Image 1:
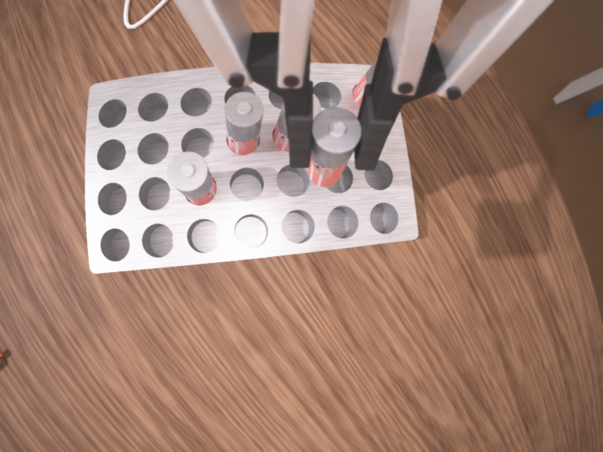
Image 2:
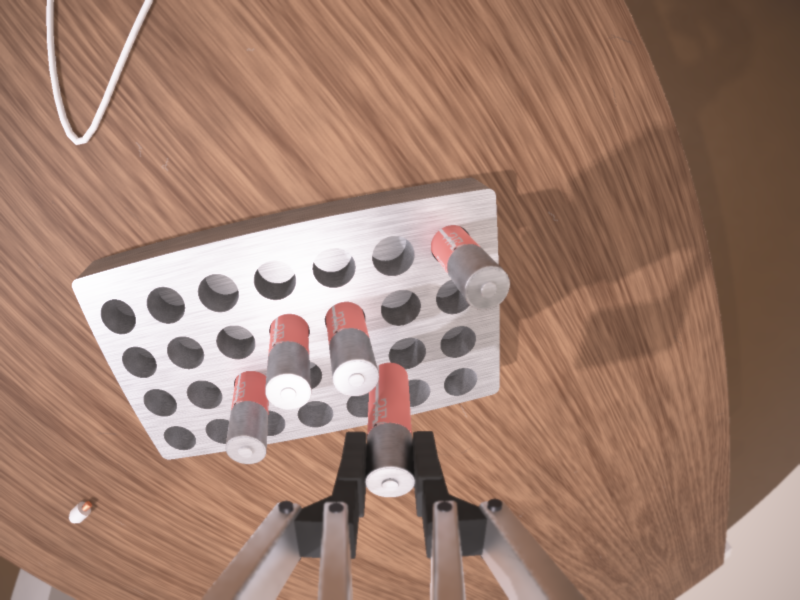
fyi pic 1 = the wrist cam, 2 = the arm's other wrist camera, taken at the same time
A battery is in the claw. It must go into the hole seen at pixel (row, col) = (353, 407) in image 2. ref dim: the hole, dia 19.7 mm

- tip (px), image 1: (324, 171)
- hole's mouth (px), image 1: (337, 177)
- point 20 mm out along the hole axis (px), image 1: (348, 170)
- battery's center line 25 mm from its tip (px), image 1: (328, 158)
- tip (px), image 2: (389, 377)
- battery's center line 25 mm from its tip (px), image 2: (389, 412)
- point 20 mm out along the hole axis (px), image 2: (416, 377)
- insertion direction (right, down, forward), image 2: [-0.19, -0.47, 0.86]
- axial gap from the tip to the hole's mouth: 17 mm
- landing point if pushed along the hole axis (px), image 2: (383, 357)
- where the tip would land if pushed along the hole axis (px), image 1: (317, 177)

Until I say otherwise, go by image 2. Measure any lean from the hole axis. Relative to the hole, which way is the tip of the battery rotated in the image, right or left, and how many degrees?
Right, 9 degrees

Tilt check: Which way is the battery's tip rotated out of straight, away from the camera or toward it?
The tip is rotated 3° away from the camera.

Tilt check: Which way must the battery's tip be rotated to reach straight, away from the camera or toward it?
The tip must be rotated 3° toward the camera.

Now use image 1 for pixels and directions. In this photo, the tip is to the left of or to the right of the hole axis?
left

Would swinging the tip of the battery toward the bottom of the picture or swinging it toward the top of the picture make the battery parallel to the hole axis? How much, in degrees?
1° up

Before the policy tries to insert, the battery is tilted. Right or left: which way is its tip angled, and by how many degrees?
Right, 10 degrees
